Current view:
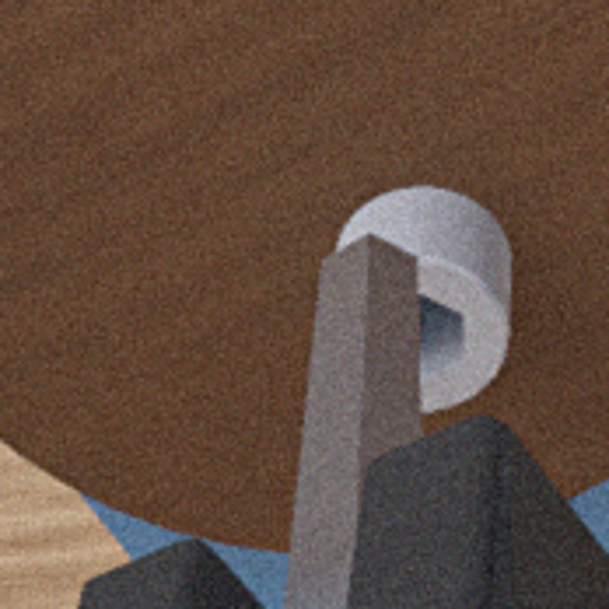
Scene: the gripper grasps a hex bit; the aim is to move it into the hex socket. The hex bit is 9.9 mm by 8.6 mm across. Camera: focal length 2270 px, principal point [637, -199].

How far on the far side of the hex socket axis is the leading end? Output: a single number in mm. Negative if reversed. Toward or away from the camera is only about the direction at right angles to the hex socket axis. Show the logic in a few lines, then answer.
Leading end at [370, 283], hex socket at [416, 337]
Gap along the axis ≈ 10.2 mm
Pushed straight in, it lands at [378, 222]
Its miss has a component of 111.1 px closer to the camera
Scale that way ≈ 8.94 px/mm
Offset = 111.1 / 8.94 = 12.4 mm
Answer: -12.4

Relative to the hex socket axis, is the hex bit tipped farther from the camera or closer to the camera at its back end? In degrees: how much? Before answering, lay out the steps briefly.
If it were straight, the hex bit would be seen about 34° from end-on
It's seen about 19° from end-on
Its back end leans 34 - 19 = 15° closer to the camera, so its leading end points farther from the camera
Answer: Closer, 15°

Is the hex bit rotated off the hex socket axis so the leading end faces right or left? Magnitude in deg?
Left, 2°

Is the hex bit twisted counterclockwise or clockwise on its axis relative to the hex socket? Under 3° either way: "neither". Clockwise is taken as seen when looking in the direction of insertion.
neither
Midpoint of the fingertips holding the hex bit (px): [374, 606]
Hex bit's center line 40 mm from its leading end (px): [363, 461]
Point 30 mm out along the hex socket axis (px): [395, 546]
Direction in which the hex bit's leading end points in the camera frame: [-0.10, -0.12, 0.99]
